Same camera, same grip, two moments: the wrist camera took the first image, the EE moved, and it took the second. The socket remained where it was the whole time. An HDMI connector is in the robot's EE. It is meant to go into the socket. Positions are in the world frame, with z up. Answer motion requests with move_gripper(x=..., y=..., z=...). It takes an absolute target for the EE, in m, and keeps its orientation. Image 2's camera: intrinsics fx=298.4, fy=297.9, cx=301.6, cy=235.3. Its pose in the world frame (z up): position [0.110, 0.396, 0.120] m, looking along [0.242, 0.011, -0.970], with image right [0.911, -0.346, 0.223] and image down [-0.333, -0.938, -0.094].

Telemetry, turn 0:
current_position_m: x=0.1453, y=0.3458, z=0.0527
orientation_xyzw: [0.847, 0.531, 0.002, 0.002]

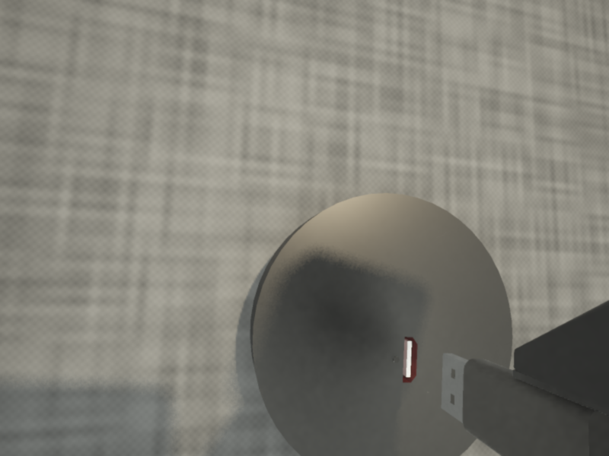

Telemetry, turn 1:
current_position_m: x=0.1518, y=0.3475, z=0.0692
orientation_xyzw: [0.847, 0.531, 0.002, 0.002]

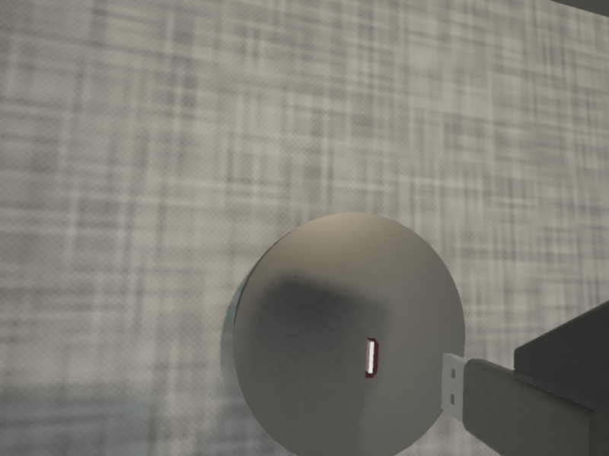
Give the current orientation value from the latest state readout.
[0.847, 0.531, 0.002, 0.002]
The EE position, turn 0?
x=0.1453, y=0.3458, z=0.0527
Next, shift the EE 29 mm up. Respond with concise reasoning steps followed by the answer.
Now at x=0.1518, y=0.3475, z=0.0692
Move by x=0.0000, y=0.0000, z=0.0290
x: 0.1518 + 0.0000 = 0.1518
y: 0.3475 + 0.0000 = 0.3475
z: 0.0692 + 0.0290 = 0.0982
Final answer: move_gripper(x=0.1518, y=0.3475, z=0.0982)
